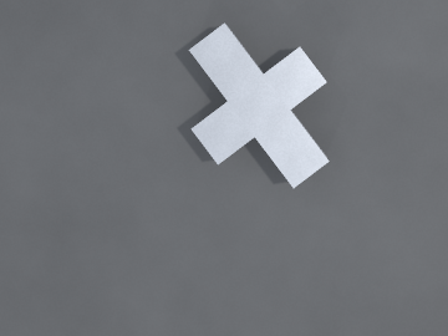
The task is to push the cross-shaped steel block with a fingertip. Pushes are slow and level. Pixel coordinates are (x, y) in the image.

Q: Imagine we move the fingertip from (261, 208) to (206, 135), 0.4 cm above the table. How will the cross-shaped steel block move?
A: It slides, and turns clockwise by about 25° (seen from above).
